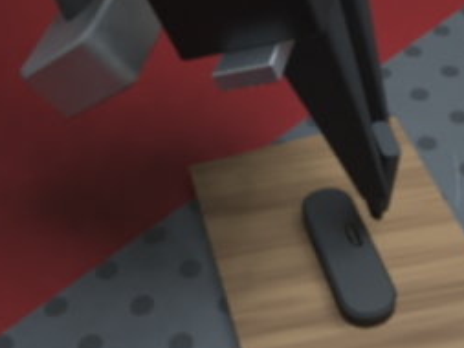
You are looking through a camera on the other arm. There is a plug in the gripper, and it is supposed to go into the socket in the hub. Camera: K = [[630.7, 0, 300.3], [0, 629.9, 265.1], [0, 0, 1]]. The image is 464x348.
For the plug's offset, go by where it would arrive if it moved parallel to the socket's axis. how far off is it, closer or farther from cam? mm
farther, 8 mm
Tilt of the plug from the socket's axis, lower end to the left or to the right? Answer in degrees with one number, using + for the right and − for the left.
-4
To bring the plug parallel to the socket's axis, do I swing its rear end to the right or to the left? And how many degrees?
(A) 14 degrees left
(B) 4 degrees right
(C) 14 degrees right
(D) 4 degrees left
D
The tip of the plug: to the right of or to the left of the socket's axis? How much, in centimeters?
Right, 0.9 cm
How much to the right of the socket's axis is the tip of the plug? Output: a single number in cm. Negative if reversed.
+0.9
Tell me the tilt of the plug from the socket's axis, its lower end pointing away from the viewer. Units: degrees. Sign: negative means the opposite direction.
0
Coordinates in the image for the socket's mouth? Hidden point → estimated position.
[352, 235]
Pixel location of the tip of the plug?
[372, 209]
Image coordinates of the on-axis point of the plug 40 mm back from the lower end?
[384, 146]
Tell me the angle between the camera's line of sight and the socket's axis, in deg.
38 degrees
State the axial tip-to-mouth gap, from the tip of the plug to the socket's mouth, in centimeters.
1.0 cm
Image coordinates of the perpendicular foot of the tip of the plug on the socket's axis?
[353, 222]
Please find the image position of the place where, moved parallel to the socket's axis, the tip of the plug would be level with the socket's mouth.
[371, 222]
